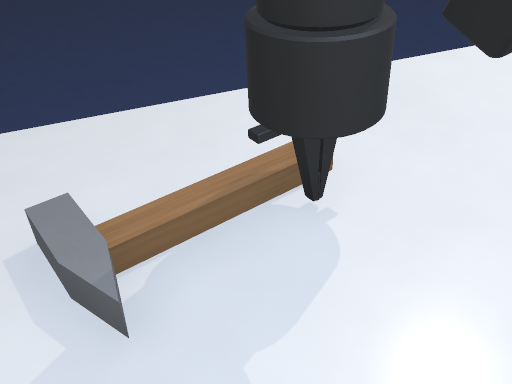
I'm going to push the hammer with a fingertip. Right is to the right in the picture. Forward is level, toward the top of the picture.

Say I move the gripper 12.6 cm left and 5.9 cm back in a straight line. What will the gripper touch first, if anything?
The hammer
